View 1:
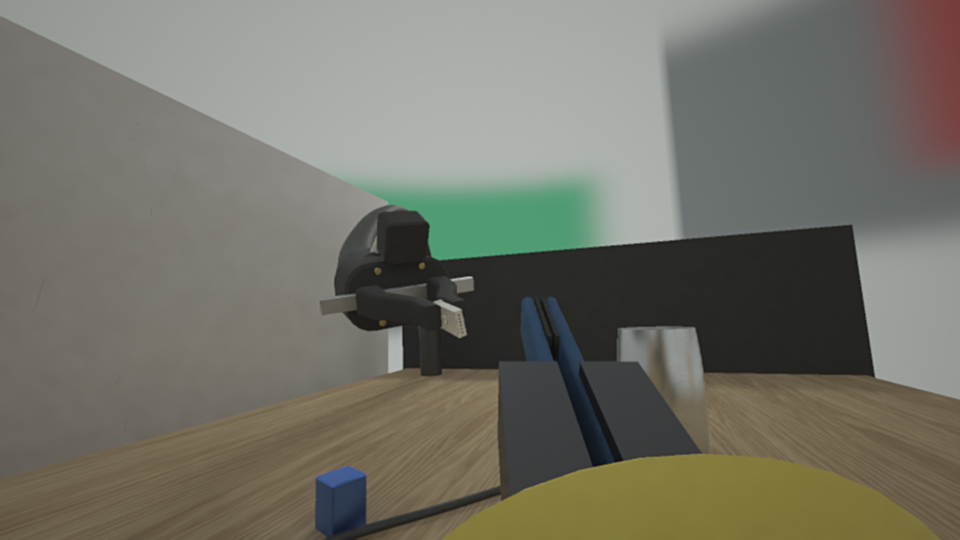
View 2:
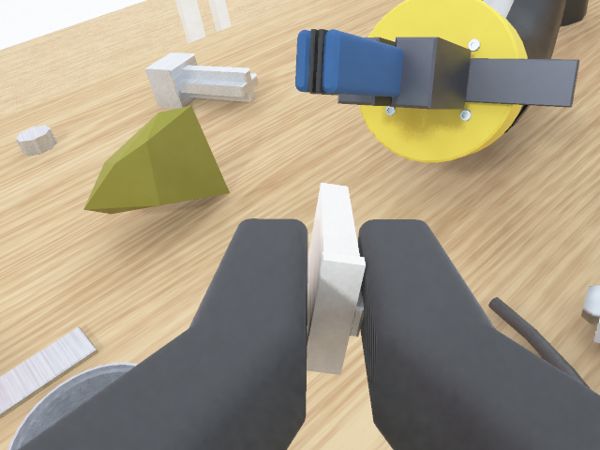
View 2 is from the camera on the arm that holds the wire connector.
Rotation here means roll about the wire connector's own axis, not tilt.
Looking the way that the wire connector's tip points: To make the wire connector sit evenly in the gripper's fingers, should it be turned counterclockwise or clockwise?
Counterclockwise

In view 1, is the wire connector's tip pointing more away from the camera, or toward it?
Toward
